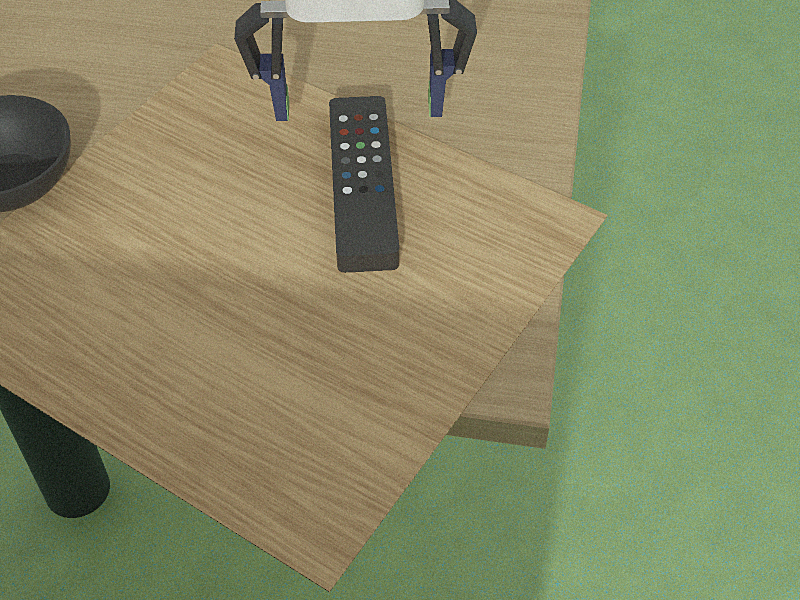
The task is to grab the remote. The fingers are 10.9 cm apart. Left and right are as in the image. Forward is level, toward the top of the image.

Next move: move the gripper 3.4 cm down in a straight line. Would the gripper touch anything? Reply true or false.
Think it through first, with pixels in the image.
Path of the gripper's tip: (359, 110) to (360, 142)
Height above the table: 2.7 cm to -0.6 cm
After 2.8 cm, a finger hits the table at (429, 143).
Answer: true
